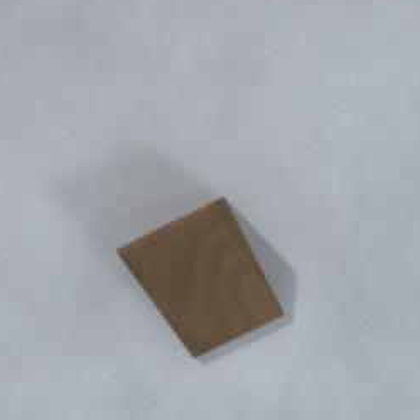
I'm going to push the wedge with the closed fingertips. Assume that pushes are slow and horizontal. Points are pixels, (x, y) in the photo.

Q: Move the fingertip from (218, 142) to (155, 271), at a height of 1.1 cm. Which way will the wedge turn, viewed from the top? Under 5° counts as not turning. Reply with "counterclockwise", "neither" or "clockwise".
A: counterclockwise
